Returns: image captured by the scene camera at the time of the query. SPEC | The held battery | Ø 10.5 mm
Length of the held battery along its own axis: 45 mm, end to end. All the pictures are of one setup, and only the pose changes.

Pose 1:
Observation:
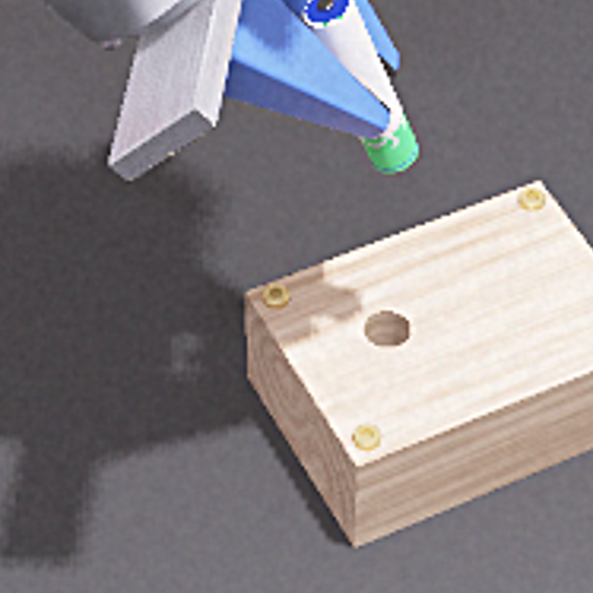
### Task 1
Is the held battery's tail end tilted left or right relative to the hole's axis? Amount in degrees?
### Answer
left, 20°
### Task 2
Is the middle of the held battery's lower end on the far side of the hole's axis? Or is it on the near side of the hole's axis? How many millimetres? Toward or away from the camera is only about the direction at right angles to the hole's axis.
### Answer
far side, 2 mm
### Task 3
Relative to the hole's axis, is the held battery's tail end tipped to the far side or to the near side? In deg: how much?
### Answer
0°

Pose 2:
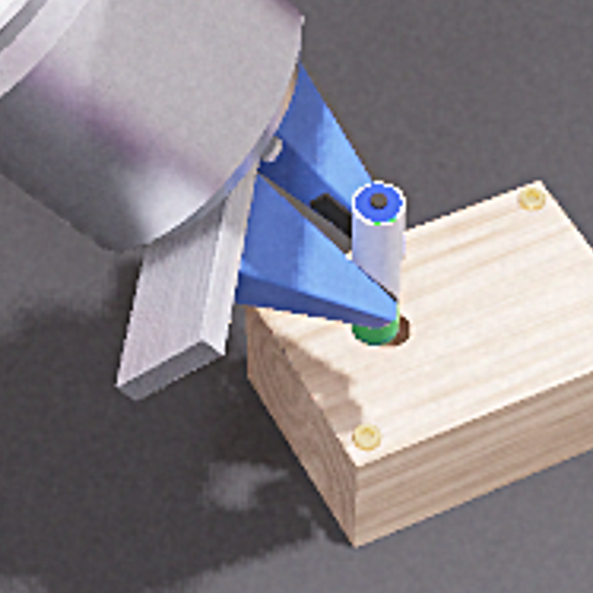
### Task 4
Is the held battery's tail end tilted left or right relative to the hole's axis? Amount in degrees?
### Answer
0°
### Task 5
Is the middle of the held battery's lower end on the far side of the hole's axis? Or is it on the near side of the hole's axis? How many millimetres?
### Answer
near side, 28 mm
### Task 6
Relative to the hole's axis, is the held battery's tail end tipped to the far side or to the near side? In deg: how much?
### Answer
near side, 6°

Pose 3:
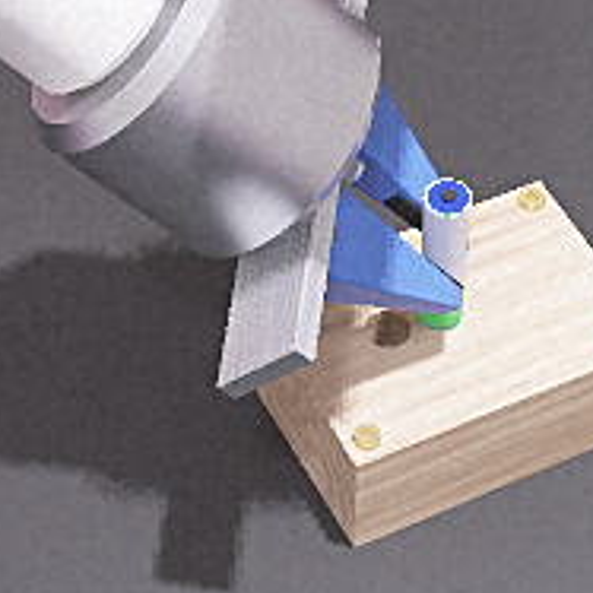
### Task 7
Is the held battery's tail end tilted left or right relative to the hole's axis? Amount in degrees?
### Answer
0°
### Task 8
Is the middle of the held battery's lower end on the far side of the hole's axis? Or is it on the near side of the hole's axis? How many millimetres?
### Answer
far side, 5 mm
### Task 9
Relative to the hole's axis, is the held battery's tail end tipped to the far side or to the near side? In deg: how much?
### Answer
near side, 5°

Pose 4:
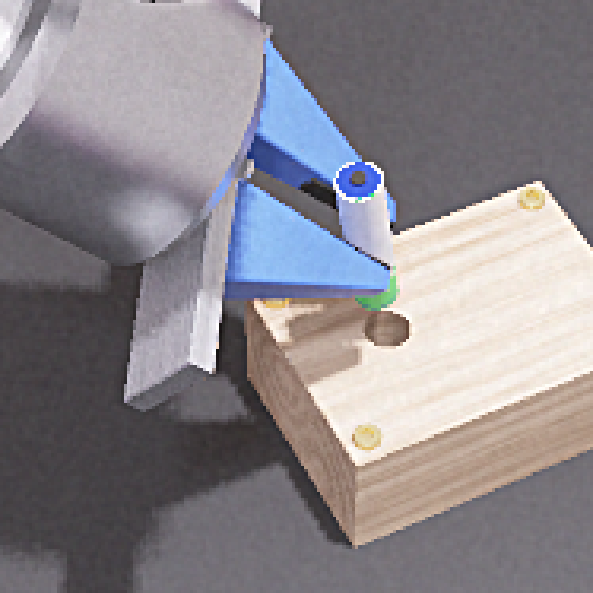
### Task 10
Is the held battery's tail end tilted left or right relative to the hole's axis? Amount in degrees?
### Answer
left, 6°
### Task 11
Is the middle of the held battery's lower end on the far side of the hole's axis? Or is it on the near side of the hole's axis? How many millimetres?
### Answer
0 mm
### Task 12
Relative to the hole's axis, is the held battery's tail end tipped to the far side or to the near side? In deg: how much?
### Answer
near side, 8°

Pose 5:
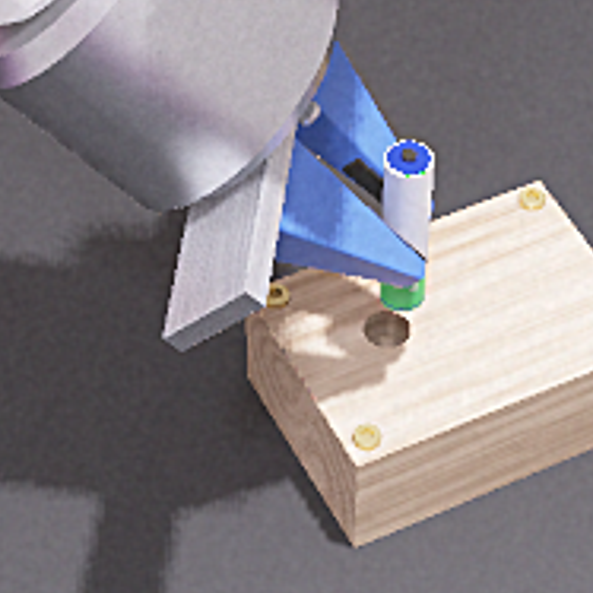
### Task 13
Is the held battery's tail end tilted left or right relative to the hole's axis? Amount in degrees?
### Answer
0°
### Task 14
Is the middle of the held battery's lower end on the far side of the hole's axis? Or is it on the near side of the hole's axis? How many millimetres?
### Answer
near side, 8 mm
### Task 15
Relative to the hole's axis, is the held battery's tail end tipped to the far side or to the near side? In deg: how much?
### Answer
0°

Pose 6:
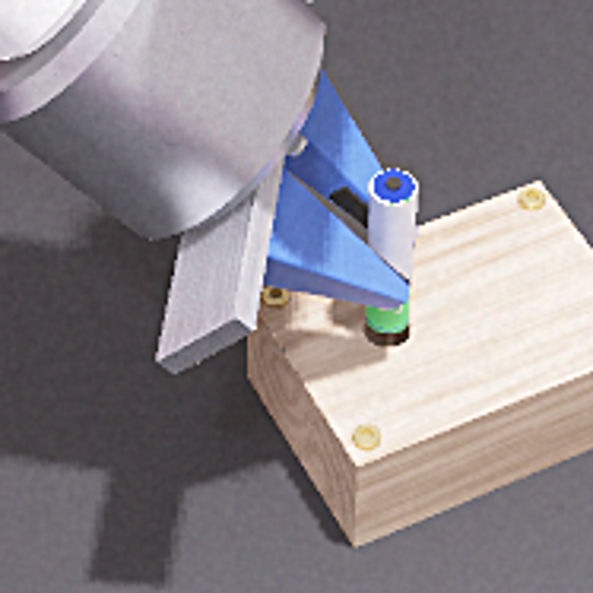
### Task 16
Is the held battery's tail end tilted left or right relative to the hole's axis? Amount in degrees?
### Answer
0°
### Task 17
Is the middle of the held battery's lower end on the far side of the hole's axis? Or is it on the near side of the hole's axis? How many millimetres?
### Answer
0 mm
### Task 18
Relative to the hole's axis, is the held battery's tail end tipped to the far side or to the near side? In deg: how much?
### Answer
0°

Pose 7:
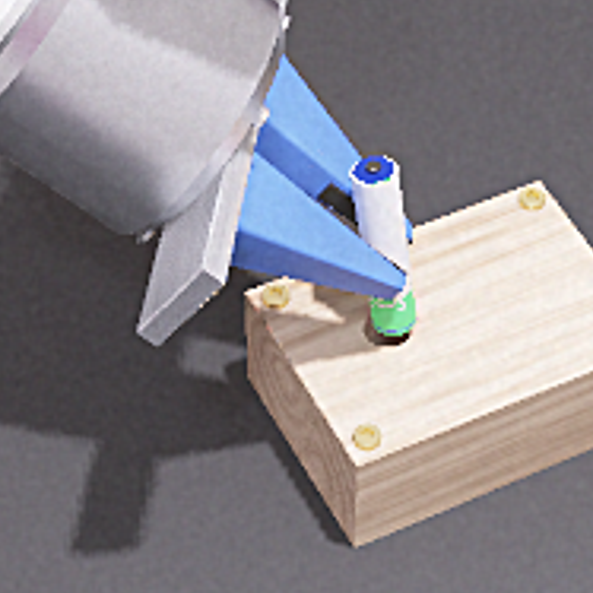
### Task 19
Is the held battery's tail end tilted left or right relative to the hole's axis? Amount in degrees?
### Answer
left, 8°
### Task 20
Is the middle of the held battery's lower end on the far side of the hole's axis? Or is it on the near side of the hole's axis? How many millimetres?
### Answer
0 mm
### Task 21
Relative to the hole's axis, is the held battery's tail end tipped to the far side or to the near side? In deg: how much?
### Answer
far side, 9°

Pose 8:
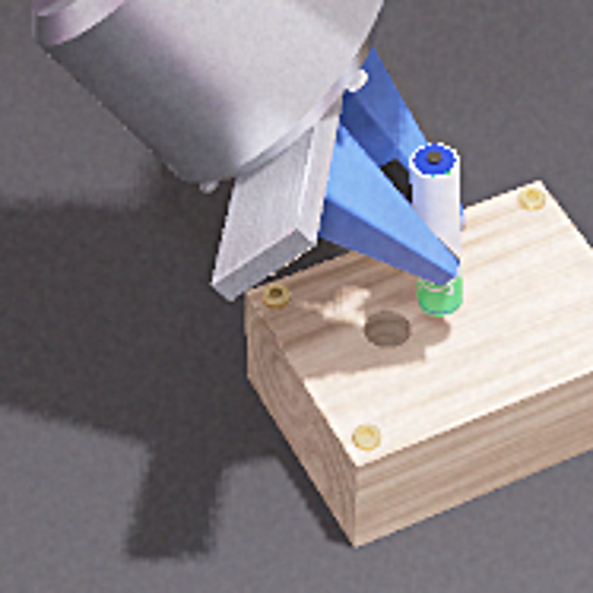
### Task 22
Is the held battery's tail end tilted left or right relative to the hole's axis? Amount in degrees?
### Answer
left, 5°
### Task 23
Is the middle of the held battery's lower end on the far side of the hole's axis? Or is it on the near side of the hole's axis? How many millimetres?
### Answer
near side, 1 mm
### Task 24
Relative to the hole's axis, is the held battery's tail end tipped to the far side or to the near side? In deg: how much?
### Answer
far side, 3°
